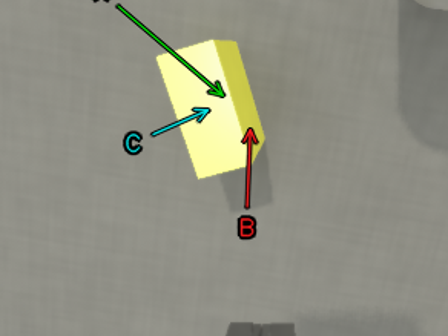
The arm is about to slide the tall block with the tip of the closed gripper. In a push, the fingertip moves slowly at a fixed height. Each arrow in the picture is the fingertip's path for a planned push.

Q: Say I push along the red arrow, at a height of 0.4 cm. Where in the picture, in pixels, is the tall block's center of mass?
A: [218, 104]

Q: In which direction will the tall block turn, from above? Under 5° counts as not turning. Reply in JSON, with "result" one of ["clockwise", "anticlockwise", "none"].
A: {"result": "anticlockwise"}
